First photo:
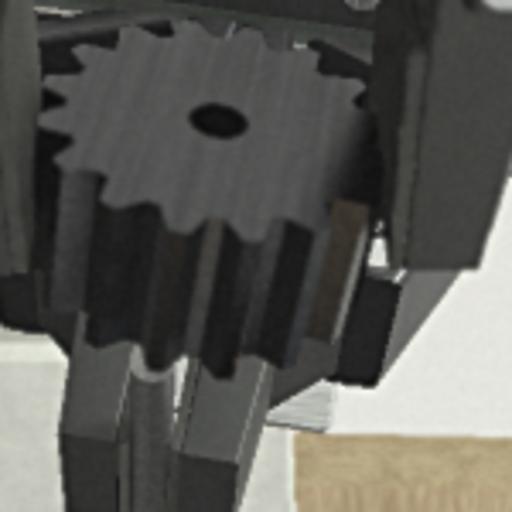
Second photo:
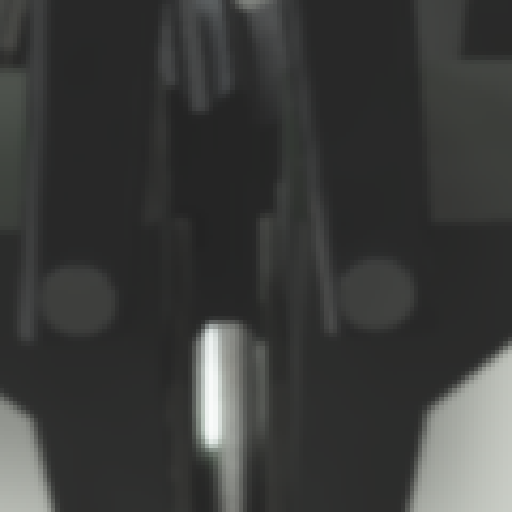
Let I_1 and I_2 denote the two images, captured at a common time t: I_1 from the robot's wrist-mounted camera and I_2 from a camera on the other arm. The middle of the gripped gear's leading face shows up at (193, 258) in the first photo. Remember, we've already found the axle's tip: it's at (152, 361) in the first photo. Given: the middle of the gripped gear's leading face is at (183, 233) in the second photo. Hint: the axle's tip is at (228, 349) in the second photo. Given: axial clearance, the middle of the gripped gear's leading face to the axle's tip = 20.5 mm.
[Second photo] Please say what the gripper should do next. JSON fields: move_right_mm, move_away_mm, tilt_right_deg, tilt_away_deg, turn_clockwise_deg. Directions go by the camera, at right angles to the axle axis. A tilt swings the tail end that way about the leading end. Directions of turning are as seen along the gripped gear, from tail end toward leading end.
{"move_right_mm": 4.1, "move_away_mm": -0.4, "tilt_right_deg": 4, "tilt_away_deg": 12, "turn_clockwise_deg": 0}
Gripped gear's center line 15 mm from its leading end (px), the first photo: (214, 141)
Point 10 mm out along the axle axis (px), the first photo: (153, 310)
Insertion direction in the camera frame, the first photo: [-0.02, 0.61, 0.79]
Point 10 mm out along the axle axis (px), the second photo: (227, 288)
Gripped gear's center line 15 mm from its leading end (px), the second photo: (173, 131)
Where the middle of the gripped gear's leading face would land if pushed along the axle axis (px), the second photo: (181, 354)
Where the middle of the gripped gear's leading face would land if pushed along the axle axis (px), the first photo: (187, 370)

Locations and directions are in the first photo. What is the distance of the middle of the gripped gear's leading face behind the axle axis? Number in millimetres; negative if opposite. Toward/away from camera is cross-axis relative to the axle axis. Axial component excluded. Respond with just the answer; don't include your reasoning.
-1

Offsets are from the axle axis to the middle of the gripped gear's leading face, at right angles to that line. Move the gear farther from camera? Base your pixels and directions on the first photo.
Yes

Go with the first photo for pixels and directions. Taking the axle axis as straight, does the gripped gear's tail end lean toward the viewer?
No

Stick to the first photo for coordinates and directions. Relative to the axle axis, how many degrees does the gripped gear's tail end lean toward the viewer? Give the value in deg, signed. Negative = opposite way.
-11
